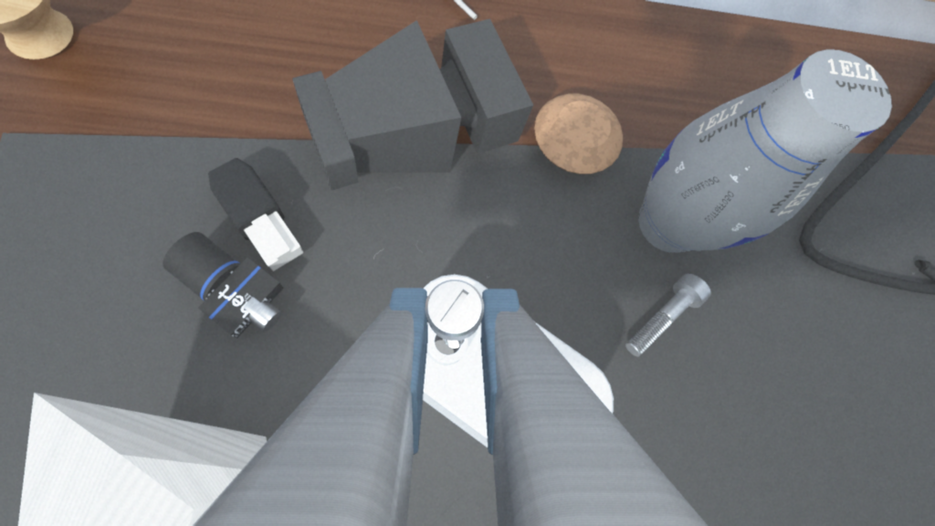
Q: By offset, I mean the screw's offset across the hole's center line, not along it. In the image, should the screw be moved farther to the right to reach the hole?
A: No

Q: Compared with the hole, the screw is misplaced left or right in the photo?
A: Right

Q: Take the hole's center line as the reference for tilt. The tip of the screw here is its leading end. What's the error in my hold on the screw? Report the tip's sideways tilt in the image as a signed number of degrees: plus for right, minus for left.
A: 6°

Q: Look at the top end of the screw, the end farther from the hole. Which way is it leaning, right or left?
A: Left

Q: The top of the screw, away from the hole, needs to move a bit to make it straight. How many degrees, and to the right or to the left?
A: 6° to the right
